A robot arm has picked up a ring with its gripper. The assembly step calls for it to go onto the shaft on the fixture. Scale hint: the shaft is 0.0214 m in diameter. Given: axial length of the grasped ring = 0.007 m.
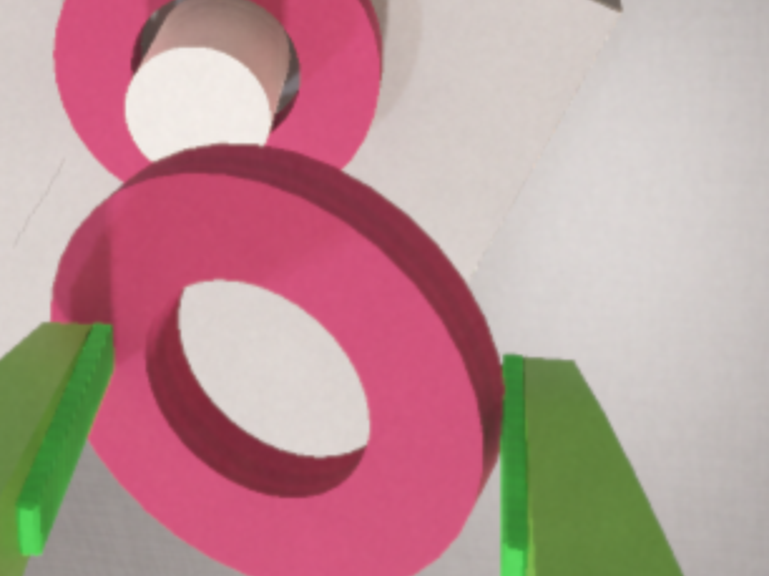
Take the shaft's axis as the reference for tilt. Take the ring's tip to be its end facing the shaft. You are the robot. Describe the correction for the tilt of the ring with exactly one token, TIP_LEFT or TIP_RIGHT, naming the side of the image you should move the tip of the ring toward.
TIP_LEFT

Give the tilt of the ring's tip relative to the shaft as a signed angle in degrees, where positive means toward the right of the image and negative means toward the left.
+18°

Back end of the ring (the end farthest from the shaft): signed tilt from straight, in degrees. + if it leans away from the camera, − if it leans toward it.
7°

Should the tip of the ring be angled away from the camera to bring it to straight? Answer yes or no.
yes

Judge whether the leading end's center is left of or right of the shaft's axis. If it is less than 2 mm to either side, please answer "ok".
Right

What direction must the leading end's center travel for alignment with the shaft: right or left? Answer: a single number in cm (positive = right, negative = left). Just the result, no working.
-1.96
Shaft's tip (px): [197, 114]
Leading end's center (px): [285, 352]
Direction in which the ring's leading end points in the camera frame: [0.41, -0.35, 0.84]
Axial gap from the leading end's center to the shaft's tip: 5.65 cm
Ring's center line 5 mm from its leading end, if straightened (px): [279, 380]
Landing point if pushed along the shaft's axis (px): [335, 125]
